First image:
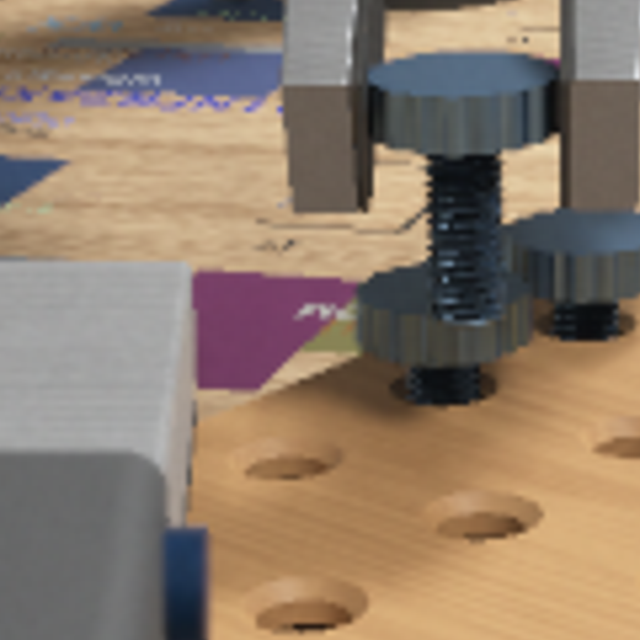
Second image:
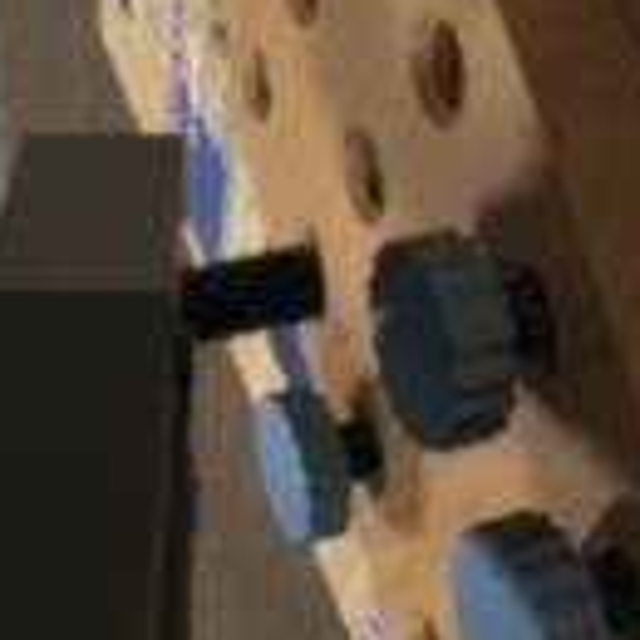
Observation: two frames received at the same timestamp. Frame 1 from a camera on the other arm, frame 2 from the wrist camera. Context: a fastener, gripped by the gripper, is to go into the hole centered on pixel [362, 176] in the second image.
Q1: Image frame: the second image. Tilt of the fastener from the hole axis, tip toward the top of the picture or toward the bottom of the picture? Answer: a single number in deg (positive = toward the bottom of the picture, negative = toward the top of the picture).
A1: 0

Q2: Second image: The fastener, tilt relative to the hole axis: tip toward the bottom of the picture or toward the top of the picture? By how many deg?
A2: 0°

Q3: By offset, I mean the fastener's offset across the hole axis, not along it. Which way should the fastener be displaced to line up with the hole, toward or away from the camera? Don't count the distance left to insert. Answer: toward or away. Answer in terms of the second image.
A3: away

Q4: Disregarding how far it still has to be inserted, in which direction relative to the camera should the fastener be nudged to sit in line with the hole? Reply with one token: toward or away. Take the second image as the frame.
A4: away
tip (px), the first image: [467, 315]
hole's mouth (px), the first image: [480, 515]
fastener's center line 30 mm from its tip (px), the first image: [462, 76]
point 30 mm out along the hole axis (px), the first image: [476, 275]
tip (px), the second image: [313, 281]
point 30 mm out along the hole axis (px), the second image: [154, 214]
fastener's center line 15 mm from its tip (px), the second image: [194, 306]
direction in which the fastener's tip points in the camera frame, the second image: [0.94, -0.20, 0.29]
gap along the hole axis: 17.0 mm
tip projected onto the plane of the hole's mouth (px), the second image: [441, 255]
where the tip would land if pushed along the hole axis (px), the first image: [469, 441]
